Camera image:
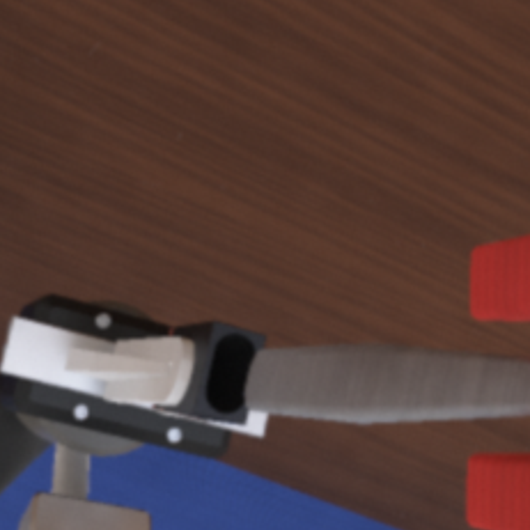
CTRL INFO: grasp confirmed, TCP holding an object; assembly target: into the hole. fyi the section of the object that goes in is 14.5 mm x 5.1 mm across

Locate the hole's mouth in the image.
(230, 373)
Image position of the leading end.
(253, 380)
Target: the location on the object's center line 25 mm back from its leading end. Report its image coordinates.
(298, 381)
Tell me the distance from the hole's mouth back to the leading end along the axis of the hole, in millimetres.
24.7
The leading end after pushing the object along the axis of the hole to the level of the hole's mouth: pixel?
(218, 379)
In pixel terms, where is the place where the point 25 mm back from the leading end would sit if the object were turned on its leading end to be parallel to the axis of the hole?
(298, 380)
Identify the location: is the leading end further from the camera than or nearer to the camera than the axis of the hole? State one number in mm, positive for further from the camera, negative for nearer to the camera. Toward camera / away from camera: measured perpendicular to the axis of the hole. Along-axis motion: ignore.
-3.5
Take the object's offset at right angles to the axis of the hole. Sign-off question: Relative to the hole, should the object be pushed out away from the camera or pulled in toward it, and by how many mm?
Out away from the camera, 3.5 mm
